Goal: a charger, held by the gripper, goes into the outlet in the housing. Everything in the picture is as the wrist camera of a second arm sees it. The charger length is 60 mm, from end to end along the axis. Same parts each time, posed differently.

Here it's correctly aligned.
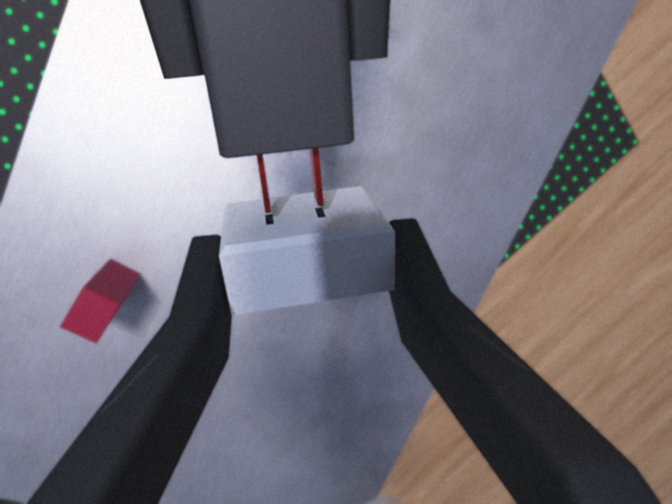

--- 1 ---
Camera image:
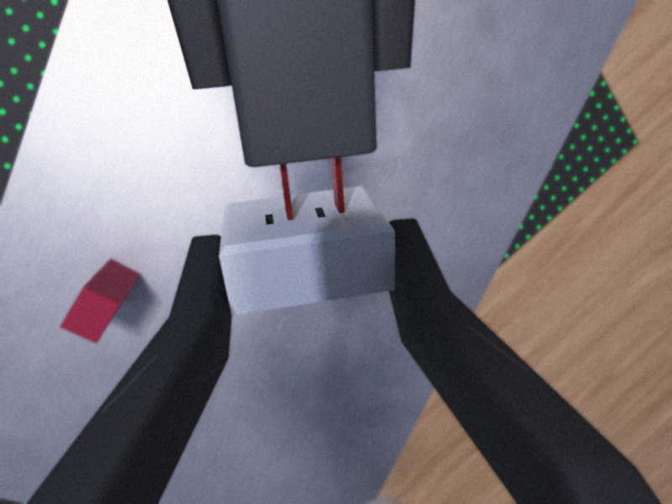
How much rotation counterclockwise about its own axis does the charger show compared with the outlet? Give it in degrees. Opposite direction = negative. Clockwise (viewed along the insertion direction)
0
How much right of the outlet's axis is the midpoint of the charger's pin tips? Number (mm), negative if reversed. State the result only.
5
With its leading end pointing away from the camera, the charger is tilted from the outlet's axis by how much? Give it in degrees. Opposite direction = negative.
0
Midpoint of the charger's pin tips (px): [314, 212]
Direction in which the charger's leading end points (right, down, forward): [0.08, 0.88, 0.46]

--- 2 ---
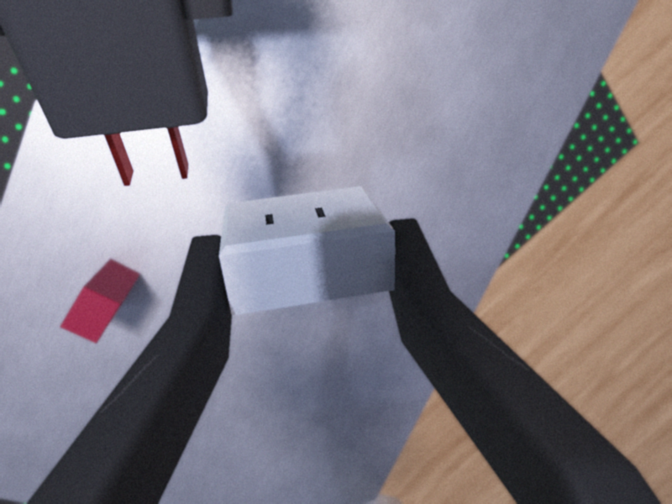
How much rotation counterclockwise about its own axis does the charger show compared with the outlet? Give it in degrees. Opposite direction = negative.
0
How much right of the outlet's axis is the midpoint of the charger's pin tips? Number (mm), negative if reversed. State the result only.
-30
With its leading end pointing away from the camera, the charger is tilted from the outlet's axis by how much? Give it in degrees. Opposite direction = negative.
15
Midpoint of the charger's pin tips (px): [157, 176]
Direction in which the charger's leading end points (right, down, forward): [0.03, 0.73, 0.68]

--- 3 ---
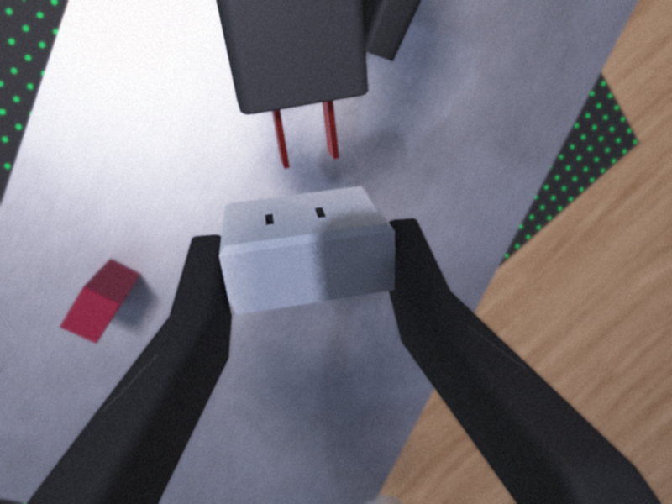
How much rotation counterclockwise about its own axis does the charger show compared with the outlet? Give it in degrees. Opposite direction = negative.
4
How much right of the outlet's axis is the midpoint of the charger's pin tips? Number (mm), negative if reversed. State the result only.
5
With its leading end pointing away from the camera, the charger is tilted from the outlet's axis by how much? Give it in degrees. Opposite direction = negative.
3
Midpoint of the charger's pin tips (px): [309, 160]
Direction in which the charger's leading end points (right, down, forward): [0.11, 0.85, 0.52]
